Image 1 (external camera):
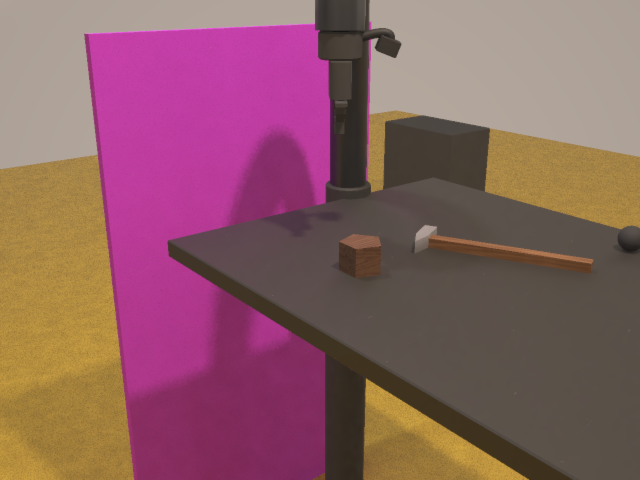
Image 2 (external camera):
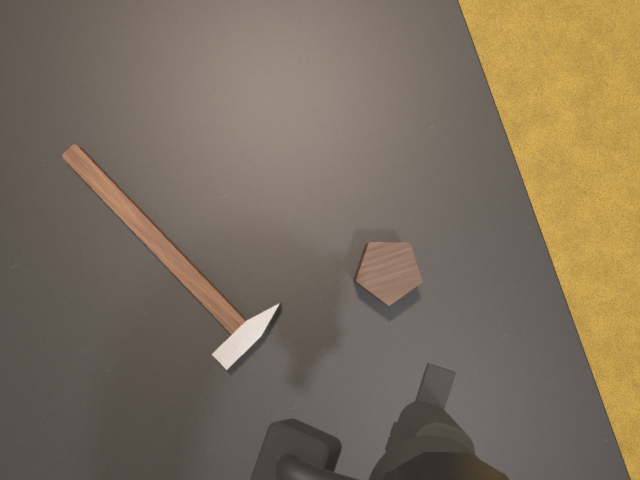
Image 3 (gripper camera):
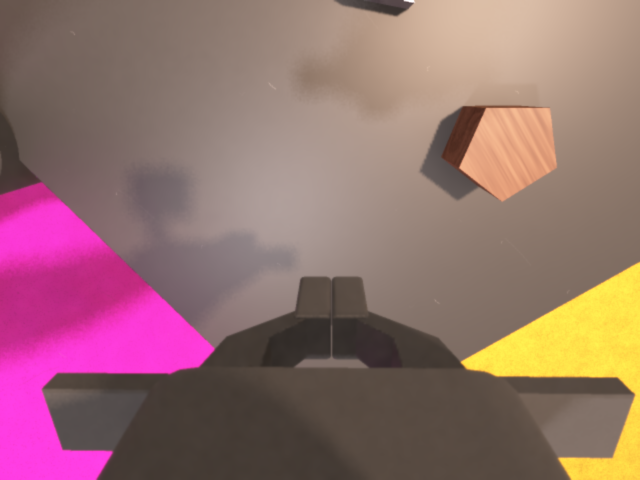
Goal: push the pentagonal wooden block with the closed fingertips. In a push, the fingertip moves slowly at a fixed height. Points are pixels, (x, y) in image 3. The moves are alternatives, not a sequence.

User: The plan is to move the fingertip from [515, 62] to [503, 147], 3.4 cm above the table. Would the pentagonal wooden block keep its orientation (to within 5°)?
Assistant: Yes

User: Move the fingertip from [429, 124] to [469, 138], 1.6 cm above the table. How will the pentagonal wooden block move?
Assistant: It slides along with almost no turn.

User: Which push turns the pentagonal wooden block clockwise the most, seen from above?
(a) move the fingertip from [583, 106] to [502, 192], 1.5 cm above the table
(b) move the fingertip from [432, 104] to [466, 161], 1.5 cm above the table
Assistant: (a)
